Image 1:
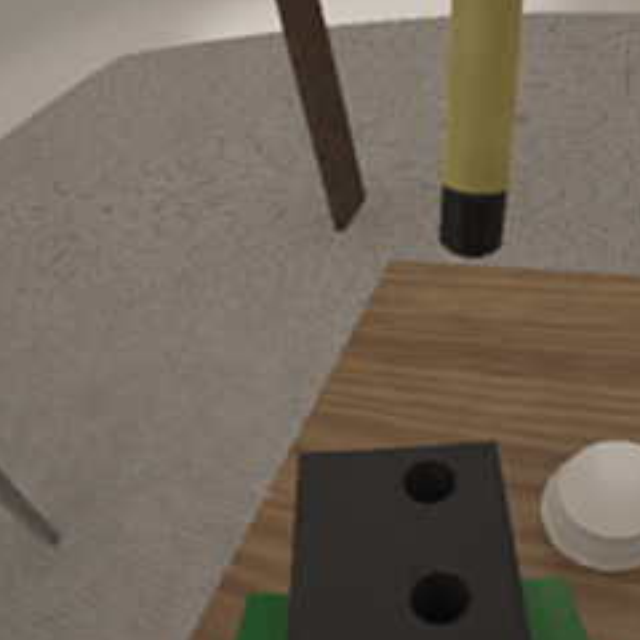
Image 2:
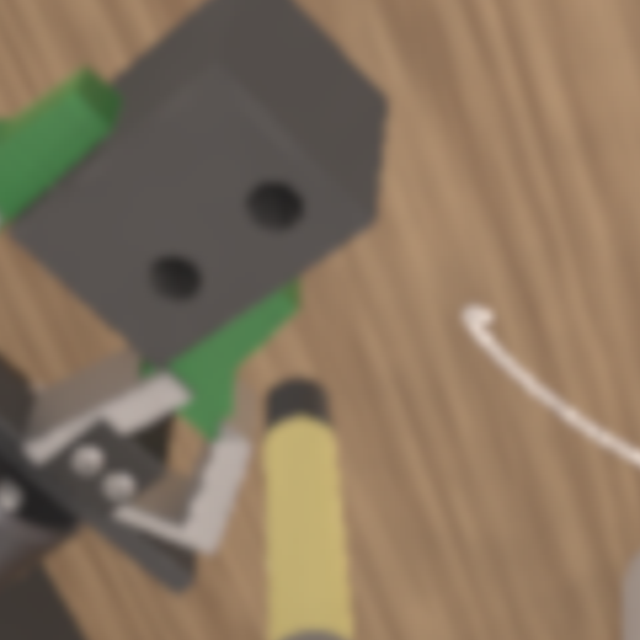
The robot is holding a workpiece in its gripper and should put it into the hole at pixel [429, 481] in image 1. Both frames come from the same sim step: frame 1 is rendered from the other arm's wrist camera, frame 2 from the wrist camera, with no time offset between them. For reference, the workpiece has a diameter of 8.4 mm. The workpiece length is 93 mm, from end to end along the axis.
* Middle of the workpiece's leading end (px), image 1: (469, 247)
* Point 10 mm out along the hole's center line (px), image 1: (429, 446)
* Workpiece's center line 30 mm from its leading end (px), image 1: (486, 16)
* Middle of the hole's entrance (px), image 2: (274, 206)
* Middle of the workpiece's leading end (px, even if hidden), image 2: (296, 398)
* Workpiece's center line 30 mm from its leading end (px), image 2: (307, 569)
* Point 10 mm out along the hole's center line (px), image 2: (266, 242)
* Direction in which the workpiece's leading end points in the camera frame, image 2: [0.01, -0.47, 0.88]
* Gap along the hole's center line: 43.8 mm
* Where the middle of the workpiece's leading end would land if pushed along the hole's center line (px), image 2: (329, 212)
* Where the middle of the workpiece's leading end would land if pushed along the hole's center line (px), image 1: (460, 452)
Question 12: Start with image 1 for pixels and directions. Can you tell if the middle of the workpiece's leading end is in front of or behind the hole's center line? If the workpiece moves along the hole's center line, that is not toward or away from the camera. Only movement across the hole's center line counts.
Behind
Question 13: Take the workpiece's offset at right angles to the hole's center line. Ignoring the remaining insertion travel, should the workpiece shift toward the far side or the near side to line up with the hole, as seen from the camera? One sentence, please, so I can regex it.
It should shift toward the near side.
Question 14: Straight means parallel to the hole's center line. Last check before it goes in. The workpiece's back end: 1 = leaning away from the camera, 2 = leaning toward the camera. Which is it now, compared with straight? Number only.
1
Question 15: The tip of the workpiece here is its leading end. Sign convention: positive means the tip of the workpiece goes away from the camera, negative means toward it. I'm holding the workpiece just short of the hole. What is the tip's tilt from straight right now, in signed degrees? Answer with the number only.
-8
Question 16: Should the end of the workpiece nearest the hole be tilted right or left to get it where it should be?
right
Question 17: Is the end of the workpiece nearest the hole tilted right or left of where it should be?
left
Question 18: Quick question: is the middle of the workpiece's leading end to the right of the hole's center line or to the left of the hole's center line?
Right
